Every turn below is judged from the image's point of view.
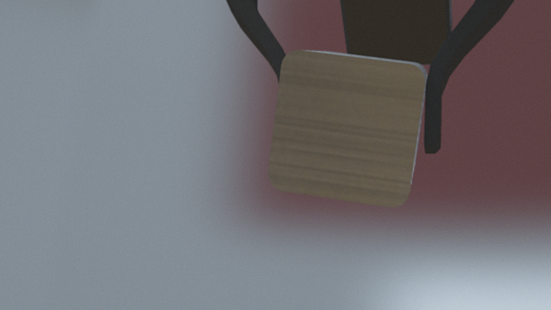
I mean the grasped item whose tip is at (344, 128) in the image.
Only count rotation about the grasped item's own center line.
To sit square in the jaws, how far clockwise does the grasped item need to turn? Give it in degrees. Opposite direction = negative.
-9

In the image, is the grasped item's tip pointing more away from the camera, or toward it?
toward

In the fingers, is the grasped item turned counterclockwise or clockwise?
clockwise
